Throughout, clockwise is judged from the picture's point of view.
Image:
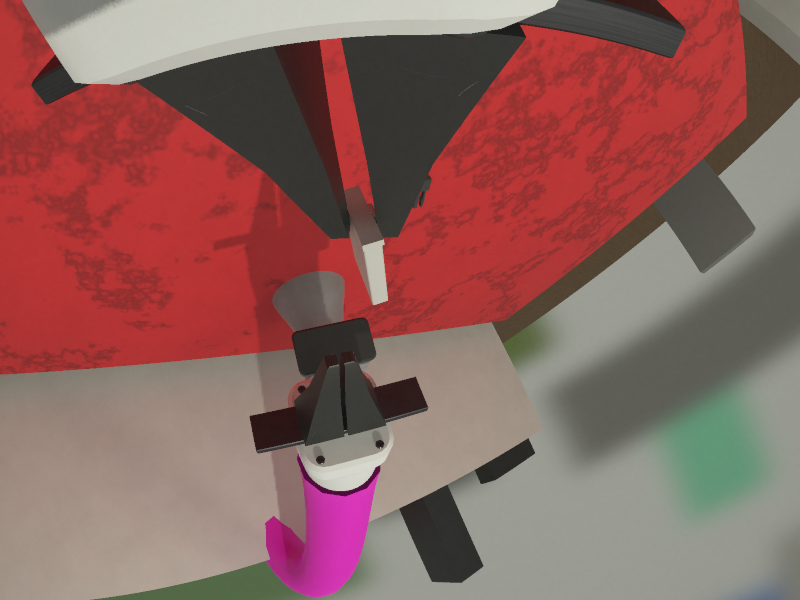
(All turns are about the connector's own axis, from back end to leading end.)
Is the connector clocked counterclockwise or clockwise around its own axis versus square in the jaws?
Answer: counterclockwise
